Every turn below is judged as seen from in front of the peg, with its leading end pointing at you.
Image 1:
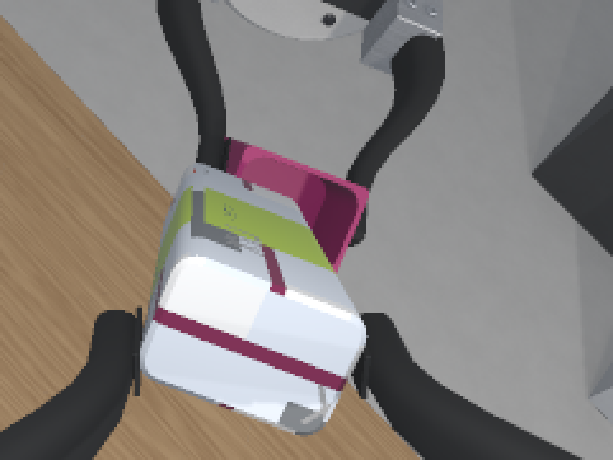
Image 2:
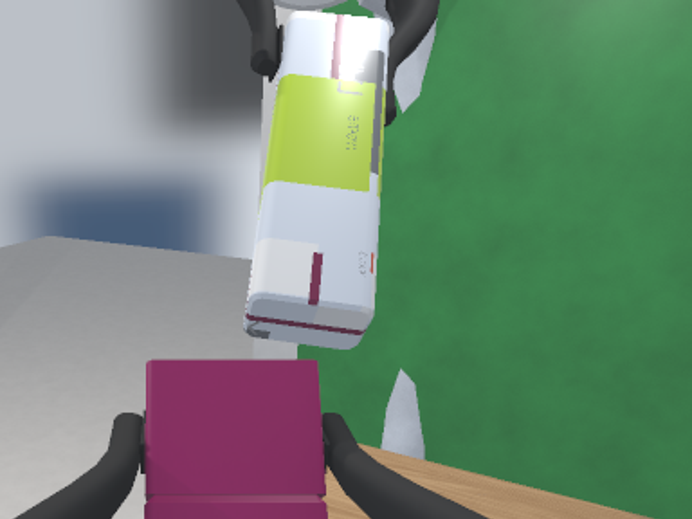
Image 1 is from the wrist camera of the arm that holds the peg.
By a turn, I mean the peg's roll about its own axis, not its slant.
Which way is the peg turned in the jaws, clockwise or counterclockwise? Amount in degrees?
counterclockwise, 20.6°
